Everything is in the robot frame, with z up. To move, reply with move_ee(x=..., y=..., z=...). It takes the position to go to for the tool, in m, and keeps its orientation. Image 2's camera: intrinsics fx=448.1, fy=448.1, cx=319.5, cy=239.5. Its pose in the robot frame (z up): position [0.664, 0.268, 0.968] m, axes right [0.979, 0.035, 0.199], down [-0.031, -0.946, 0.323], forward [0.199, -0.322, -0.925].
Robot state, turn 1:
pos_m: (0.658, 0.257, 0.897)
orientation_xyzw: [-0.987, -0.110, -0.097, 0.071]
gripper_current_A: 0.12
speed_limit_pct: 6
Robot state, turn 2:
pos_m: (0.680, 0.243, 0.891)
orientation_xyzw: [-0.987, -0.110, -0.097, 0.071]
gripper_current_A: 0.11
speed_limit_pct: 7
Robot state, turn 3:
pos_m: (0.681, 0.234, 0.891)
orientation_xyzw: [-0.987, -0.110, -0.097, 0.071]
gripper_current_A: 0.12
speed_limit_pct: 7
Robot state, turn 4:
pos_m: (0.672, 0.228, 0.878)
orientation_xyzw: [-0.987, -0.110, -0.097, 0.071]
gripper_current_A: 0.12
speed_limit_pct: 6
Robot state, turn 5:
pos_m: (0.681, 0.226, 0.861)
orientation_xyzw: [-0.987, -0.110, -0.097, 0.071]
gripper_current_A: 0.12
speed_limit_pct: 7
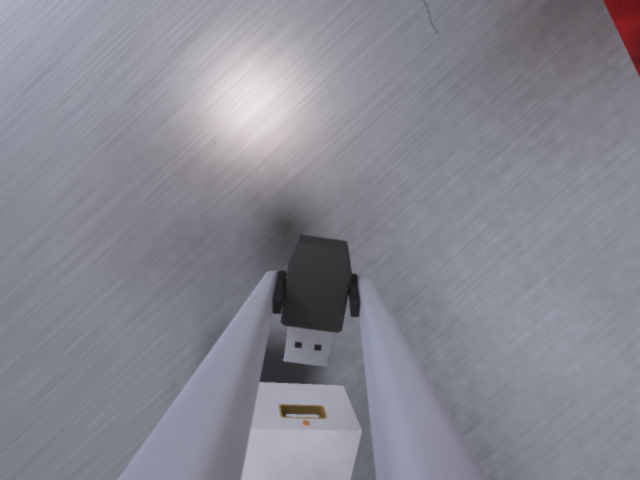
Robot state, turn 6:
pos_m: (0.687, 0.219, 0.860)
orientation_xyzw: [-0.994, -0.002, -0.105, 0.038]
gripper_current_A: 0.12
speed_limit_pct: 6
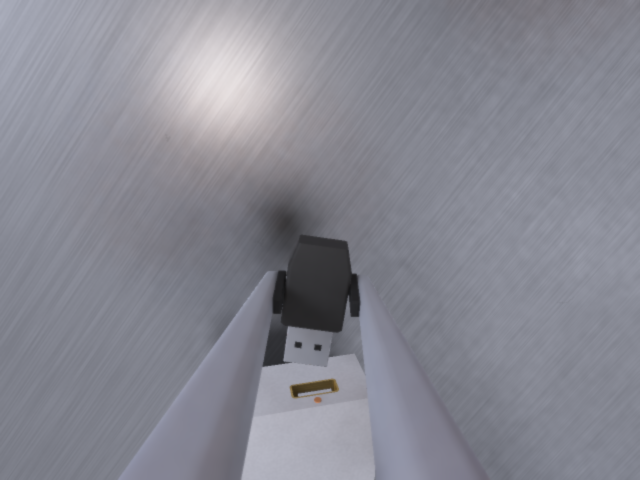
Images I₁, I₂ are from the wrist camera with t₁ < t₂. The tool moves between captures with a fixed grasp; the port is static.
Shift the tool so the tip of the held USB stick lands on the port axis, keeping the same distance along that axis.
move_ee(x=0.689, y=0.219, z=0.860)
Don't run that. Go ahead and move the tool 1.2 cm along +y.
move_ee(x=0.687, y=0.231, z=0.860)
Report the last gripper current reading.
0.12 A
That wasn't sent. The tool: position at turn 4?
(0.672, 0.228, 0.878)
